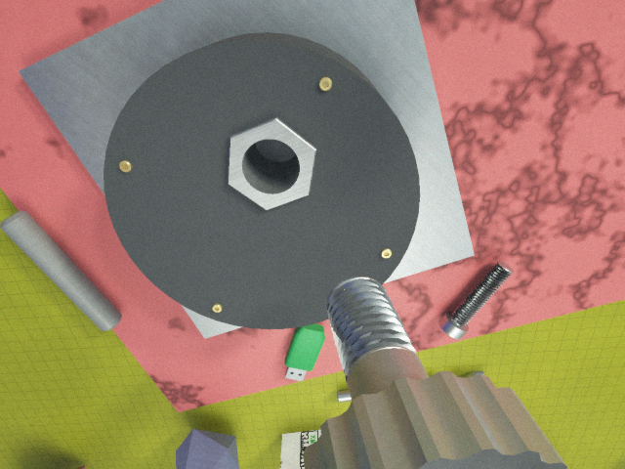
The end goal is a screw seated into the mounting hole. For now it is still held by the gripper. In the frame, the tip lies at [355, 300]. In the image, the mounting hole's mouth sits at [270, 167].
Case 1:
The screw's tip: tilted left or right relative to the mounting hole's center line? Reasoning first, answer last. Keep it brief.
Tip at [355, 300]
50 mm back along its center line: [412, 447]
If it were straight, that would be at [378, 451]
The difference has a component of 34.6 px right
At about 4.76 px/mm, that's 34.6 / 4.76 = 7.3 mm
Its back end leans asin(7.3 / 50) = 8° that way, so its tip points left
Answer: Left
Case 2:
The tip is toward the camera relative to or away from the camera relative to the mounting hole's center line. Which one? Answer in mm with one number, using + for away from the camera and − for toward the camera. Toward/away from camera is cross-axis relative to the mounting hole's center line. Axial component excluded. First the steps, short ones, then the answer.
Tip at [355, 300], mounting hole at [270, 167]
Gap along the axis ≈ 38.4 mm
Pushed straight in, it lands at [346, 239]
Its miss has a component of 71.4 px away from the camera
Scale that way ≈ 2.39 px/mm
Offset = 71.4 / 2.39 = 29.9 mm
Answer: 29.9
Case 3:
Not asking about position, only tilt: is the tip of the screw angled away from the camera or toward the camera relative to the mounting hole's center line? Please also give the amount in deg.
Away, 1°
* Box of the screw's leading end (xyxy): [327, 277, 383, 322]
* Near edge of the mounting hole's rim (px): [269, 139]
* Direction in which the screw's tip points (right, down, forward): [-0.15, -0.48, 0.87]
